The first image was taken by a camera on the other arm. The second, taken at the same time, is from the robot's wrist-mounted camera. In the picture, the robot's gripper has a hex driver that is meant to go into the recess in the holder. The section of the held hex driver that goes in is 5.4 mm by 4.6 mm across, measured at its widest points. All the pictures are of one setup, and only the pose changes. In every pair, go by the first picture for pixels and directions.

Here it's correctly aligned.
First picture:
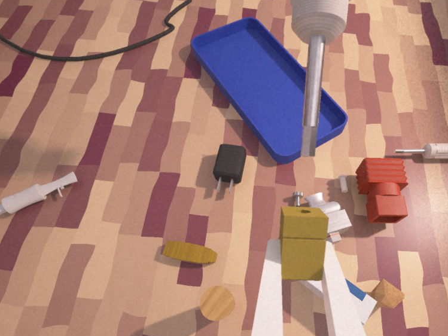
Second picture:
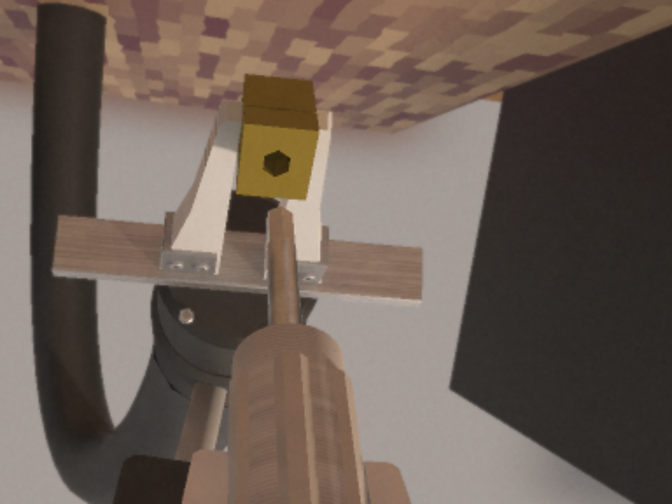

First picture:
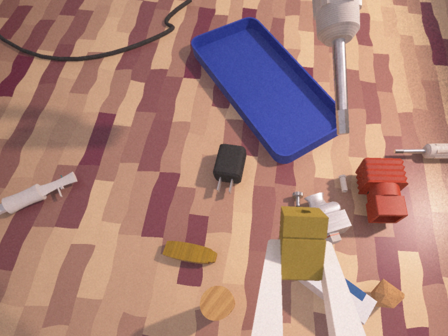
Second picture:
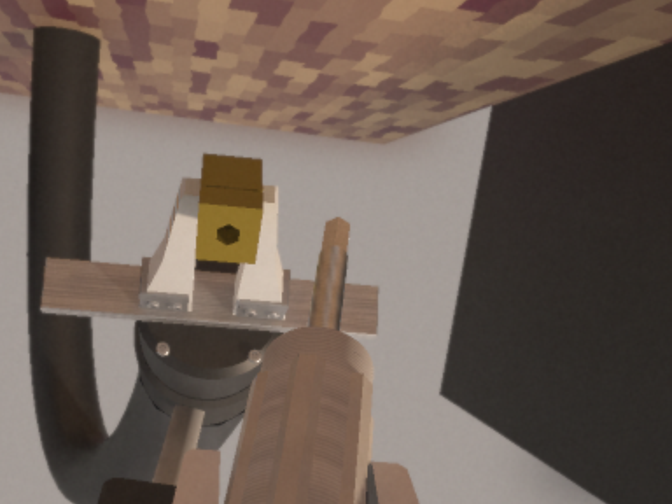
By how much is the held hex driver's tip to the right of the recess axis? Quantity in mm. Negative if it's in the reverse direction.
12.7

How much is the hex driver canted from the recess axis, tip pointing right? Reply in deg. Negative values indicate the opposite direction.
9

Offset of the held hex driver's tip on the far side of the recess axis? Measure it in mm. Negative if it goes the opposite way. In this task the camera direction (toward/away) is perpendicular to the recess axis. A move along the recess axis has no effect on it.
28.6

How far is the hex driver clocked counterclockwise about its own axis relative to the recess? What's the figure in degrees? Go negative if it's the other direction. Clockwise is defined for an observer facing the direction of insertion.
7

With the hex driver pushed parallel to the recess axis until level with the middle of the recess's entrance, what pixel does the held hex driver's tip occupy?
(335, 201)

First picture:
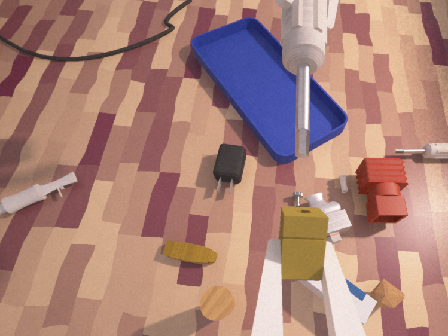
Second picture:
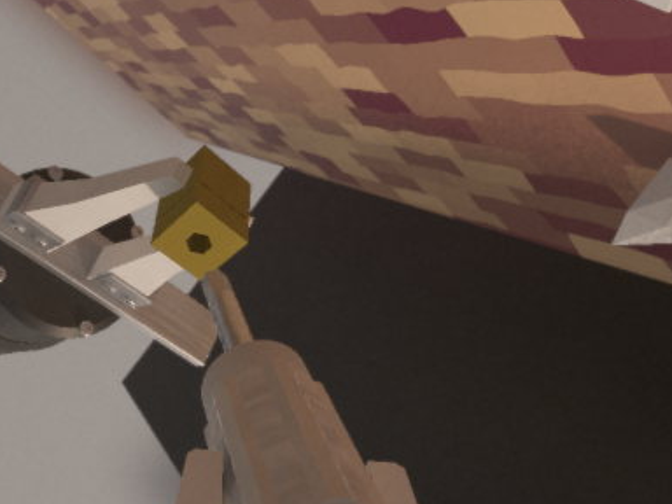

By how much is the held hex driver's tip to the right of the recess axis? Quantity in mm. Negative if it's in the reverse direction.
-2.0

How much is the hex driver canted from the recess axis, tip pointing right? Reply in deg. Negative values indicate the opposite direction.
4

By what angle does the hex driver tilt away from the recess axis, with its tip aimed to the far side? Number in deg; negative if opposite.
-20

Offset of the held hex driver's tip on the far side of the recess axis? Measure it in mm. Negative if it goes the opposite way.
7.6

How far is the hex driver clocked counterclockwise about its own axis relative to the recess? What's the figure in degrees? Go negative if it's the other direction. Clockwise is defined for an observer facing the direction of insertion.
24

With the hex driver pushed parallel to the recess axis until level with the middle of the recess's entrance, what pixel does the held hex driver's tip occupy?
(298, 206)

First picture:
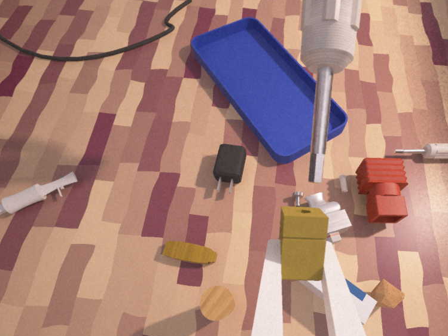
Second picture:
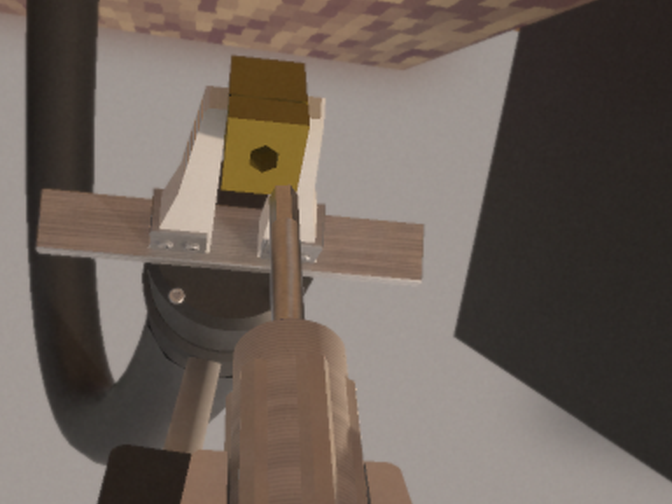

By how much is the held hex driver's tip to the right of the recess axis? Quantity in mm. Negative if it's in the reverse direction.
3.5

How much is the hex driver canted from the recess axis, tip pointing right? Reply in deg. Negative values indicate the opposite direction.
0

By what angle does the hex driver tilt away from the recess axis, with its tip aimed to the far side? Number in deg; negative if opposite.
0

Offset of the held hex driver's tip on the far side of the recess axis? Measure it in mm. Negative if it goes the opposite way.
0.8

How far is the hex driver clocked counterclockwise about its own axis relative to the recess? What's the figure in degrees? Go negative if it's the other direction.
-20

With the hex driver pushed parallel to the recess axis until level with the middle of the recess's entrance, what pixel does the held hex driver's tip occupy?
(312, 211)
